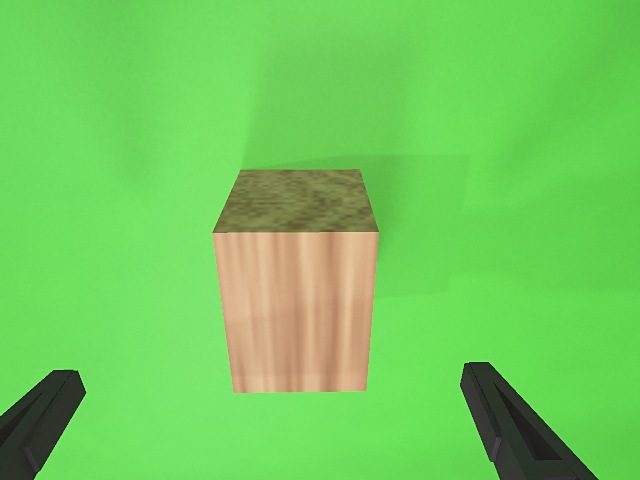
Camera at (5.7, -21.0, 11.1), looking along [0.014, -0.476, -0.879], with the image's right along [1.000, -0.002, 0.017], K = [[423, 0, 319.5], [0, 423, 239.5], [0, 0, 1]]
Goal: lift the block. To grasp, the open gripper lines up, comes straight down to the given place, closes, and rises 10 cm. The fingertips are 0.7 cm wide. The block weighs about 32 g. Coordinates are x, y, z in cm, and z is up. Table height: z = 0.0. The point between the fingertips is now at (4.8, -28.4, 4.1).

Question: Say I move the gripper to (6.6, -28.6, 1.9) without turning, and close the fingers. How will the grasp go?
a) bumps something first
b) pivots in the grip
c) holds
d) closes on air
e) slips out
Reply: c

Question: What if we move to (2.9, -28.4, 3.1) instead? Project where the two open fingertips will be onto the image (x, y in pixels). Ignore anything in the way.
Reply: (25, 352) and (376, 345)

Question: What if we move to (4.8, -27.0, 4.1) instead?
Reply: (65, 333) and (471, 326)

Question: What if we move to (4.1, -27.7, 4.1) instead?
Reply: (42, 358) and (435, 351)

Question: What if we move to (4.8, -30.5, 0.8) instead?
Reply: (149, 349) and (419, 344)
